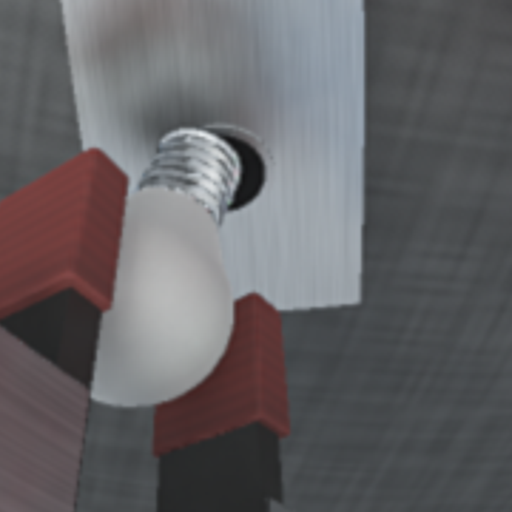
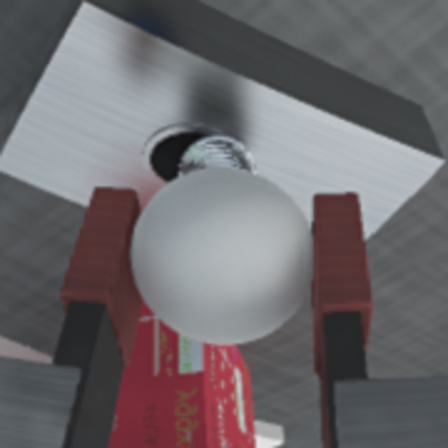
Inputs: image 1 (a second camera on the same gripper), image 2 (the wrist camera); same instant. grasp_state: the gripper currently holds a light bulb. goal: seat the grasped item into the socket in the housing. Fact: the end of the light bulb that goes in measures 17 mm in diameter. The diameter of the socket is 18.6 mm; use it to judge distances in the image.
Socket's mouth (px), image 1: (219, 175)
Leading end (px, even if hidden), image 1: (199, 160)
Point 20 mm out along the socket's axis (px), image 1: (219, 234)
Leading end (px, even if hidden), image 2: (217, 168)
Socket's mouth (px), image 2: (189, 160)
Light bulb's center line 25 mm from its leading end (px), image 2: (221, 223)
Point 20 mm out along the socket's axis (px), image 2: (190, 227)
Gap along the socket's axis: 2.7 mm
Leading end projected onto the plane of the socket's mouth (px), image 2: (217, 159)
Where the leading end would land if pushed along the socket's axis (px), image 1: (199, 153)

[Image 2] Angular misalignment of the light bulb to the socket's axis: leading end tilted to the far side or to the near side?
Far side

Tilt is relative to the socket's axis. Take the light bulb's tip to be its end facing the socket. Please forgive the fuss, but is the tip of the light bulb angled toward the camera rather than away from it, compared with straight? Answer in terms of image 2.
No

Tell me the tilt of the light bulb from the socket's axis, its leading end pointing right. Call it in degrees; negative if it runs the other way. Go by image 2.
0

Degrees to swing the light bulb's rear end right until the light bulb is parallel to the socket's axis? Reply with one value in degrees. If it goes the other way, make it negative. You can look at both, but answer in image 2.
0
